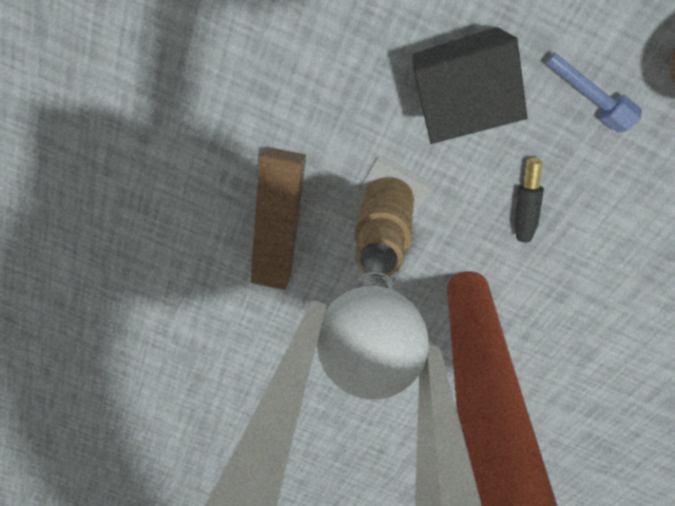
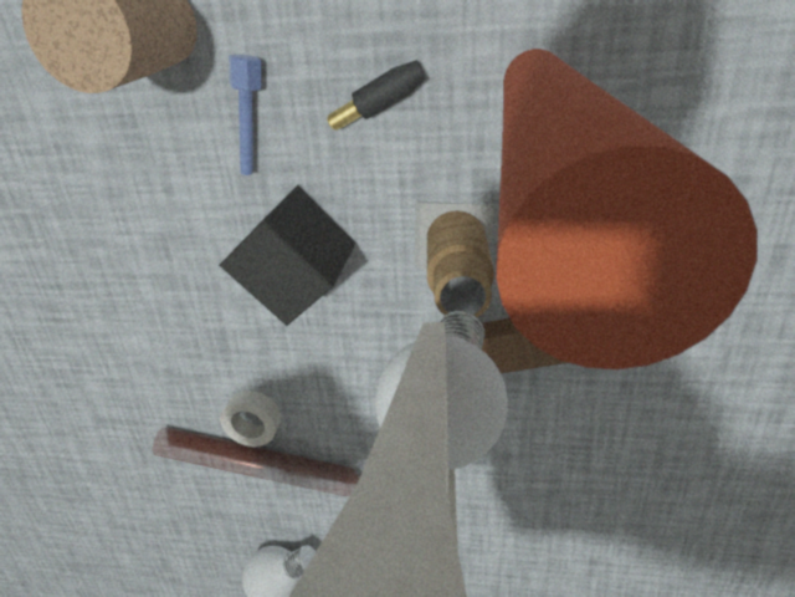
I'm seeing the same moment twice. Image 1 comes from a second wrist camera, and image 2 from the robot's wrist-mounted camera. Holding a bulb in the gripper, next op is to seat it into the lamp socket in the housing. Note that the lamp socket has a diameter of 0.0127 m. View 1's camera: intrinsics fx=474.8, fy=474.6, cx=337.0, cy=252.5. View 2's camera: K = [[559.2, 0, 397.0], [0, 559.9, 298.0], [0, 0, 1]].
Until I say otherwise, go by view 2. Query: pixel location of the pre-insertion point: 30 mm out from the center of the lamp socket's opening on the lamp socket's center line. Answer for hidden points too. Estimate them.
(470, 360)
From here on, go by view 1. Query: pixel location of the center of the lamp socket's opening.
(378, 258)
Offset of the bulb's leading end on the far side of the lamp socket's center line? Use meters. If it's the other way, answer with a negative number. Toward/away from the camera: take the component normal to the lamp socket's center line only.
-0.0014
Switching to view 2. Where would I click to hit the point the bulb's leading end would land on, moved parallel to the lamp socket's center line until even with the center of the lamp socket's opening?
(457, 297)
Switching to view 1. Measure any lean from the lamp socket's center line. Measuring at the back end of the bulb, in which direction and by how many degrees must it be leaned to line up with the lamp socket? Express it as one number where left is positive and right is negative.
+3°
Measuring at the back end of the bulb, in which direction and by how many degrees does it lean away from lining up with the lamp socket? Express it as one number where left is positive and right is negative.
-3°
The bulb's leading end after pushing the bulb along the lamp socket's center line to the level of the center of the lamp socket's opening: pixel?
(380, 255)
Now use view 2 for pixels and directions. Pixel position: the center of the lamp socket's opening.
(462, 297)
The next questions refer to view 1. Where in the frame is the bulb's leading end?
(374, 288)
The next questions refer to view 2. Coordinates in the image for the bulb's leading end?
(461, 330)
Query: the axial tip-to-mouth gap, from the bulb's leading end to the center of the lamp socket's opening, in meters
0.0171
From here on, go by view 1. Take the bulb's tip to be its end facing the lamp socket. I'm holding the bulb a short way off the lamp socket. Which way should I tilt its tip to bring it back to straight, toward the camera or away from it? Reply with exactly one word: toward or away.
toward
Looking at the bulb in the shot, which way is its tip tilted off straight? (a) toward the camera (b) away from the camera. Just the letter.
b
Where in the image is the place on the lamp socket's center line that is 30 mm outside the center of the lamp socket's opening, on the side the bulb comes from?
(367, 320)
